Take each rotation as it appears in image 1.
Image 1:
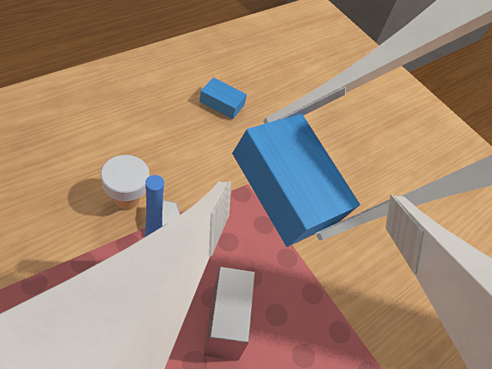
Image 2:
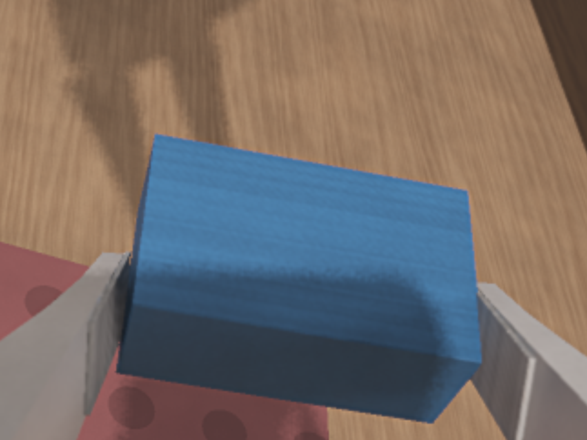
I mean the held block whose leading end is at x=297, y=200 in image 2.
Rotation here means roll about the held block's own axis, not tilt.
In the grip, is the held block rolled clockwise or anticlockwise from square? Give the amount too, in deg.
9° anticlockwise

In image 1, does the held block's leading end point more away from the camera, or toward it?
Toward
